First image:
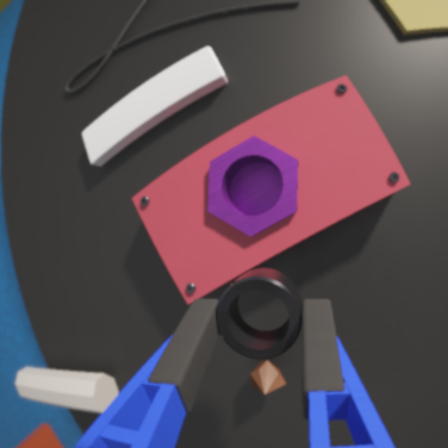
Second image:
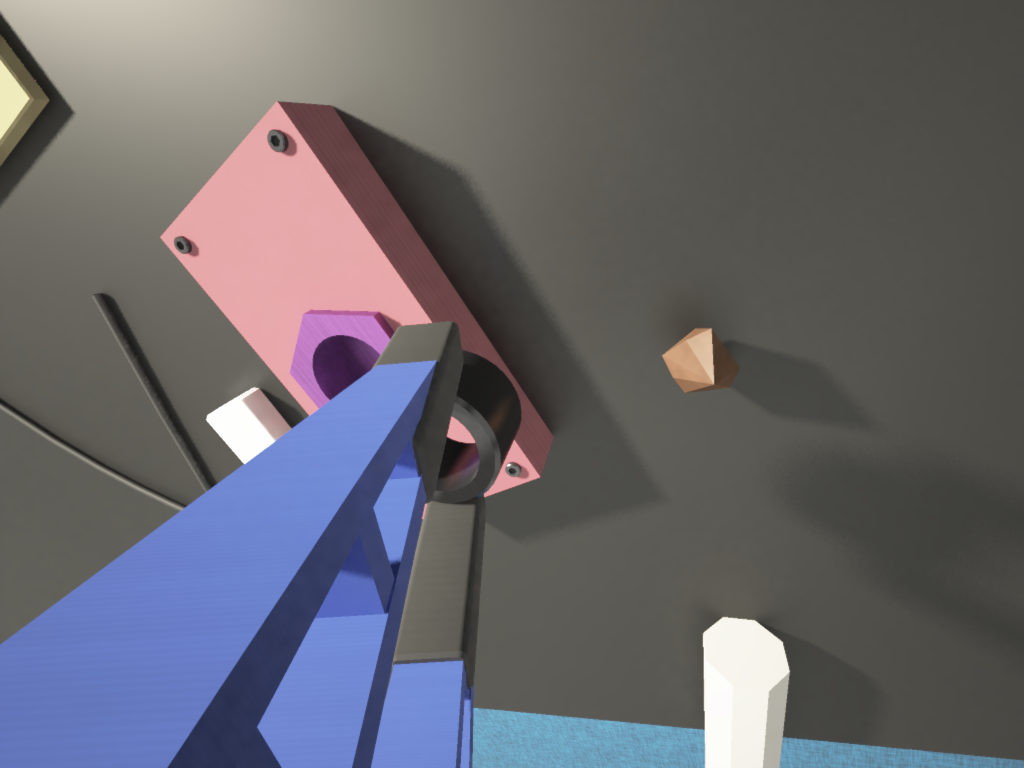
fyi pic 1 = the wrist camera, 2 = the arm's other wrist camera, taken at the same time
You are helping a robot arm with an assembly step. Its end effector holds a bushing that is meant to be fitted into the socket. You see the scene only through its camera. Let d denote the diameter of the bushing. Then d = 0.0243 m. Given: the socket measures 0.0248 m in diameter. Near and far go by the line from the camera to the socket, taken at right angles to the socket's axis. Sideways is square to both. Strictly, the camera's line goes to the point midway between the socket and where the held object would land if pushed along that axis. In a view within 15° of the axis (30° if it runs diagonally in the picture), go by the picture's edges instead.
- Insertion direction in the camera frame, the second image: [0.26, -0.46, 0.85]

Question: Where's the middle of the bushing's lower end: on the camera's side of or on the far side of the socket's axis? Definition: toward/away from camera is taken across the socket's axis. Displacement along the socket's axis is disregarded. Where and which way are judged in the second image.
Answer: Camera's side

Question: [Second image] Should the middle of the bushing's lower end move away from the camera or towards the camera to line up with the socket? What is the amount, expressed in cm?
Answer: Away, 3.67 cm
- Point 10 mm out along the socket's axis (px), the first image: (247, 181)
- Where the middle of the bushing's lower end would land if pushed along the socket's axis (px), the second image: (496, 356)

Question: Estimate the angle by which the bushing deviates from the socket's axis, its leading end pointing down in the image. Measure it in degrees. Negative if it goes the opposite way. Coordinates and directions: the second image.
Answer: 0
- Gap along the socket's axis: 2.39 cm
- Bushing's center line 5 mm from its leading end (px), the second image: (452, 419)
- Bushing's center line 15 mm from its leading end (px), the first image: (257, 320)
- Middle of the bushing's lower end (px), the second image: (461, 406)
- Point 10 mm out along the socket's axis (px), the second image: (331, 395)
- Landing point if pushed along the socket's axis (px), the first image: (271, 289)
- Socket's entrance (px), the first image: (251, 184)
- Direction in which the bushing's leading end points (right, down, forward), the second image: [0.26, -0.46, 0.85]
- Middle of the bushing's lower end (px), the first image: (264, 305)
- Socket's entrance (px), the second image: (352, 377)
